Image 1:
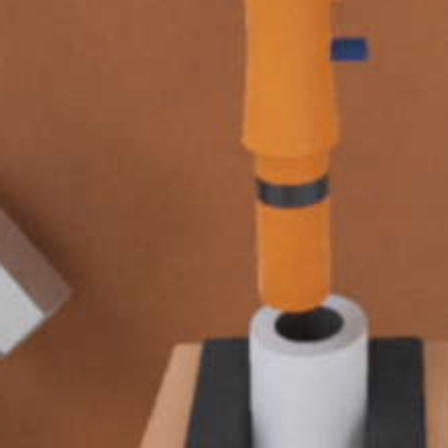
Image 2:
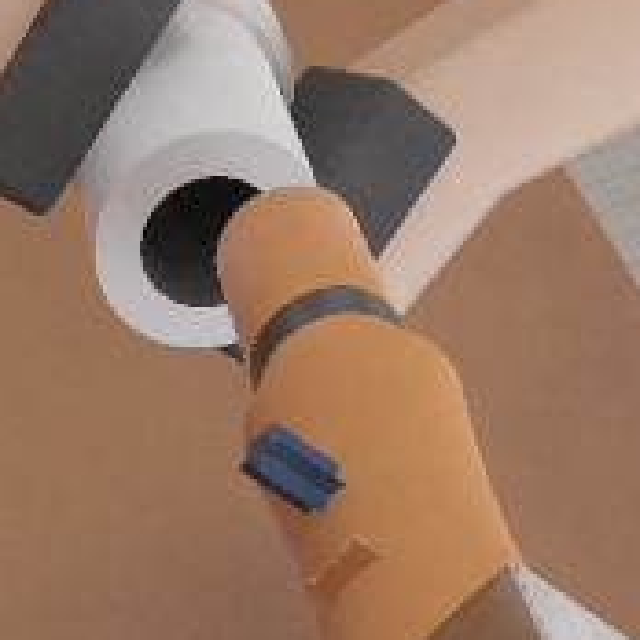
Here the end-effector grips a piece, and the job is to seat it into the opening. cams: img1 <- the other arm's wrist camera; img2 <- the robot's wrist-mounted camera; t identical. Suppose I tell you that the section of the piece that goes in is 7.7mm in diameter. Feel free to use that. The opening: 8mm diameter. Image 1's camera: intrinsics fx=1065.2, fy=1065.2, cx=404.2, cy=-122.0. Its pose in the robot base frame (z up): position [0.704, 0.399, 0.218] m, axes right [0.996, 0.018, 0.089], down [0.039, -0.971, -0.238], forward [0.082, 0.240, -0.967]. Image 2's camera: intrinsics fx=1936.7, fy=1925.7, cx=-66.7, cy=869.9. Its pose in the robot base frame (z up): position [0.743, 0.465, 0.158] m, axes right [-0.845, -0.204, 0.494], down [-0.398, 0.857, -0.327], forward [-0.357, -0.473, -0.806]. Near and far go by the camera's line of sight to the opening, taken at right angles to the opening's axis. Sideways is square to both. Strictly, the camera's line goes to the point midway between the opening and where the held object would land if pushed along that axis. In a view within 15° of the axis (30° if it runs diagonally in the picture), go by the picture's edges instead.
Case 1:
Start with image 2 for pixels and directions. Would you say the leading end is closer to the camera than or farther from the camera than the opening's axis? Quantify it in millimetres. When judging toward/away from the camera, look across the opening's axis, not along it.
0.9 mm closer
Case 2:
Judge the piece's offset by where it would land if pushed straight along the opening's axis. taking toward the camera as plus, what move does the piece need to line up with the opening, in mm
-0.9 mm
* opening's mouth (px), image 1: (308, 323)
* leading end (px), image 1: (295, 293)
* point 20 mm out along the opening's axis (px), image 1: (306, 154)
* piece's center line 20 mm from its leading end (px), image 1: (290, 118)
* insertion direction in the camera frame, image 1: [0.00, 0.99, 0.14]
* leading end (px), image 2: (286, 250)
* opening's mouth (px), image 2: (210, 243)
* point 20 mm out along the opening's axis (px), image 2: (266, 429)
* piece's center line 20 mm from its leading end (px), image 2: (362, 449)
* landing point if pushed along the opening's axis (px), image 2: (269, 203)
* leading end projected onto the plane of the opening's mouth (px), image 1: (295, 342)
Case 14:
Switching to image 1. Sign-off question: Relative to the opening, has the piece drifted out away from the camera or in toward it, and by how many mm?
In toward the camera, 3.6 mm
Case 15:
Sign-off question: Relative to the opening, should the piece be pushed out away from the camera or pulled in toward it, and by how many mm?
Out away from the camera, 3.6 mm
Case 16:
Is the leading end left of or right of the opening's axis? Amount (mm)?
1.5 mm left
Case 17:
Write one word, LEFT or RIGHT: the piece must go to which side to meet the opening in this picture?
RIGHT
